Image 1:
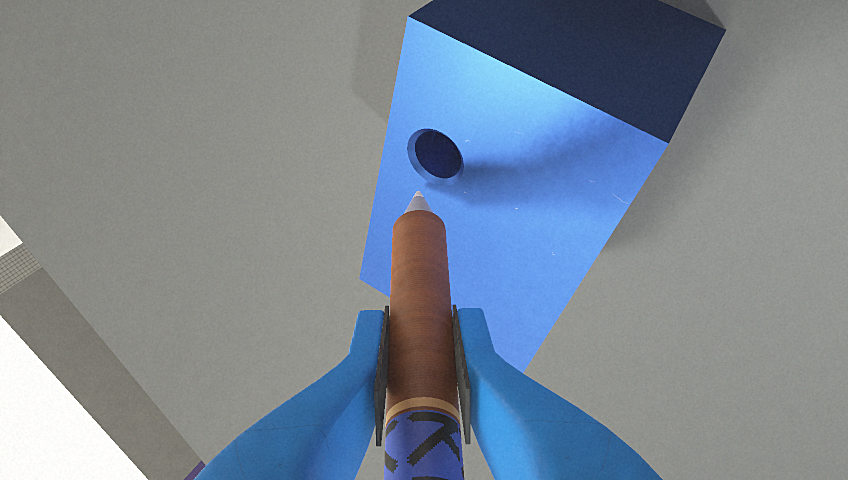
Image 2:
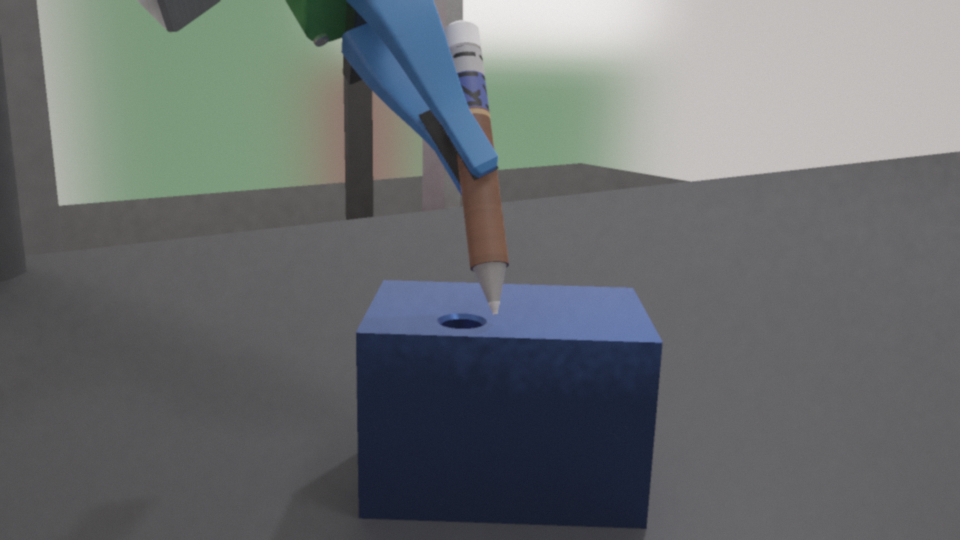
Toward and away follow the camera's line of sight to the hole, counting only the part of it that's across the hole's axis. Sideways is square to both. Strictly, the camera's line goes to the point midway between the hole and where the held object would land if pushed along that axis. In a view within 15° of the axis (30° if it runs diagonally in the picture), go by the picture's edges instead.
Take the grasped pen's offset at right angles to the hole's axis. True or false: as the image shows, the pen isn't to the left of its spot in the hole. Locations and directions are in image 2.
True
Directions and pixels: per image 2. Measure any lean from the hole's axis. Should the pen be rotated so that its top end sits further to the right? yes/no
yes
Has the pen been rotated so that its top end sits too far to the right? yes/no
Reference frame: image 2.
no
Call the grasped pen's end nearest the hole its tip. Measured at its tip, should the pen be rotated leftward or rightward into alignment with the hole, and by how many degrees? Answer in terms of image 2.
Leftward, 8°
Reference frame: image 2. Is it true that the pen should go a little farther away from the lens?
Yes
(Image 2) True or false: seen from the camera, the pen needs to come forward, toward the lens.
False
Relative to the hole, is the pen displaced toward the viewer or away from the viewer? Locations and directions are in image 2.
Toward the viewer
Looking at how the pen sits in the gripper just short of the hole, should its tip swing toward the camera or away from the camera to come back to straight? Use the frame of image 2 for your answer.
Its tip should swing 30° away from the camera.
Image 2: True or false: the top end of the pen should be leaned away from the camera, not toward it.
False
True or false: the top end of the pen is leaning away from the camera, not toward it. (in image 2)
True
